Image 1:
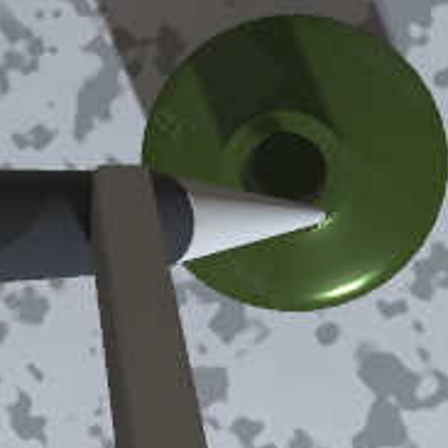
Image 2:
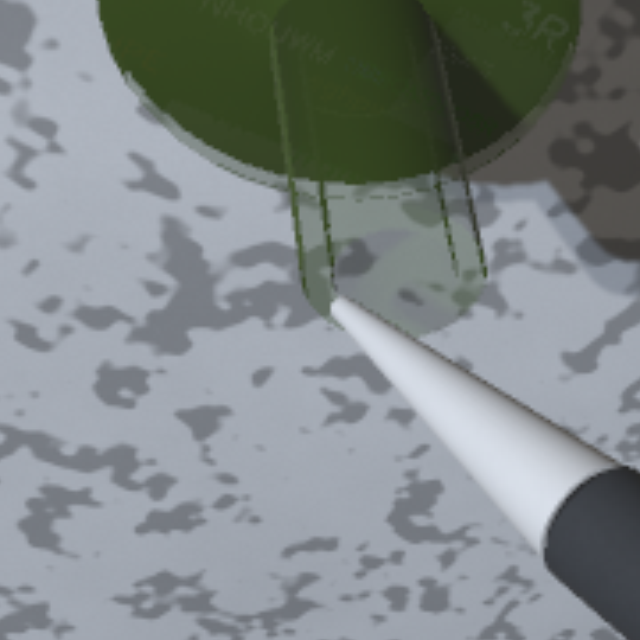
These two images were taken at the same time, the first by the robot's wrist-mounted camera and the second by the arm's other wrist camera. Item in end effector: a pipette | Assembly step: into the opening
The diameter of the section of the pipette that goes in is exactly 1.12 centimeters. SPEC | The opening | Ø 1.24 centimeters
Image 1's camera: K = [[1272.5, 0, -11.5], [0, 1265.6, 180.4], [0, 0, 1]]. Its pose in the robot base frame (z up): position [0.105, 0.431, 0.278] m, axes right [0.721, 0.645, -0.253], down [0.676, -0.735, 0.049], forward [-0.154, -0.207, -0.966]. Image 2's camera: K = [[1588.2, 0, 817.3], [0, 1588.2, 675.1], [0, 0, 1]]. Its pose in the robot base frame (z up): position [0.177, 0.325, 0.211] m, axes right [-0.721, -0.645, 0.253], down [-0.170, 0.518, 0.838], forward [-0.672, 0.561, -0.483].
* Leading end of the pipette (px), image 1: (318, 214)
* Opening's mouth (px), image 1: (283, 173)
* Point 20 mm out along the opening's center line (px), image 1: (278, 180)
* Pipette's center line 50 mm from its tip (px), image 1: (71, 223)
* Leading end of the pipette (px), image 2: (340, 306)
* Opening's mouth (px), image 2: (395, 276)
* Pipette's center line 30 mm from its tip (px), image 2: (552, 486)
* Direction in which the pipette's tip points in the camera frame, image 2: [-0.73, -0.61, 0.31]
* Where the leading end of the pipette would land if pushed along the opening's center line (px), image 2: (331, 246)
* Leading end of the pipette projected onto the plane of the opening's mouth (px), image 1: (318, 210)

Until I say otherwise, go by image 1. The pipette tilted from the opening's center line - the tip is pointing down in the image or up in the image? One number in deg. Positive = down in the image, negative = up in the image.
2

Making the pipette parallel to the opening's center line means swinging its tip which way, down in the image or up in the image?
Up

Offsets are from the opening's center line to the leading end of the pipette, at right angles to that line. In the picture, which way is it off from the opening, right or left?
right

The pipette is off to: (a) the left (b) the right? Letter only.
b

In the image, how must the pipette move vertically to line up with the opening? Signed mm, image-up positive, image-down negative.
+5.3 mm

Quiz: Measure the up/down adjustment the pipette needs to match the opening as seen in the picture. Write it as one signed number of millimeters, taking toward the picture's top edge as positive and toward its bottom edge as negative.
+5.3 mm

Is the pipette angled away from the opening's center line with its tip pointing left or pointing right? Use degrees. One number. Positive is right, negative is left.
32

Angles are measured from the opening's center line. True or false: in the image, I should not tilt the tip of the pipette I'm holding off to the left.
False
